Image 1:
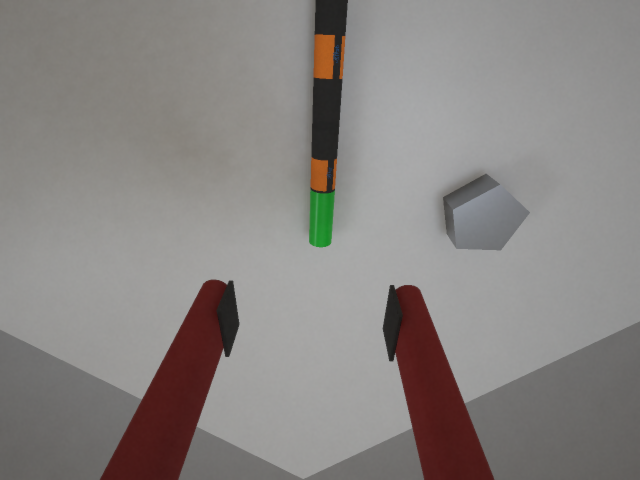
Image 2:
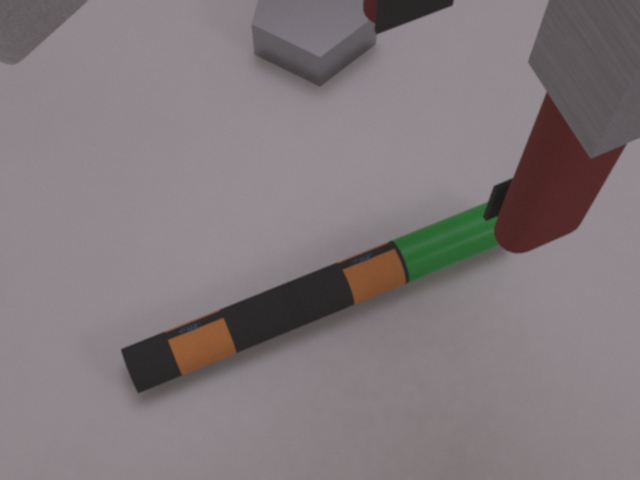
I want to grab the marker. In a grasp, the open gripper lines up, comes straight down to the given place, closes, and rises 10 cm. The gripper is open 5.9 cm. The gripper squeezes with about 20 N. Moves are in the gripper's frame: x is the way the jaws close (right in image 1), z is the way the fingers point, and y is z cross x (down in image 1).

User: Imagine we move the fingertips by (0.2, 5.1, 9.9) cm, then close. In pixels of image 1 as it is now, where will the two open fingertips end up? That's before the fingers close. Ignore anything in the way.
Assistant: (278, 265) and (358, 267)

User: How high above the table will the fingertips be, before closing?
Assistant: 1.1 cm

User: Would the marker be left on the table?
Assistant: Yes
